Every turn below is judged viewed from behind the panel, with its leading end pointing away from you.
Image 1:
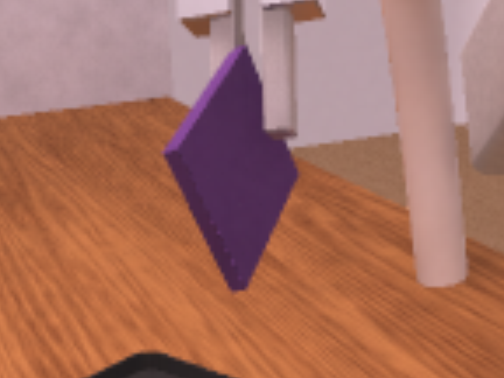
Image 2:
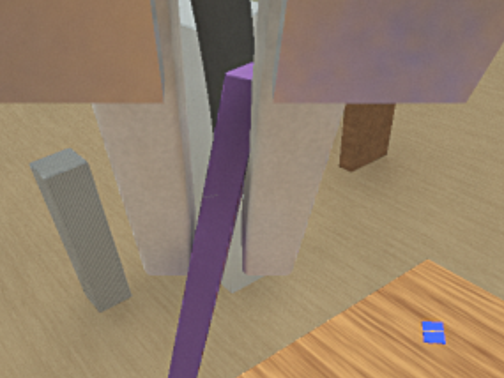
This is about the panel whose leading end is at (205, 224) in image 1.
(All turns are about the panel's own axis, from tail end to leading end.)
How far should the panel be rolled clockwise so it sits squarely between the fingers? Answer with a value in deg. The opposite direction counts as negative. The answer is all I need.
-12.3
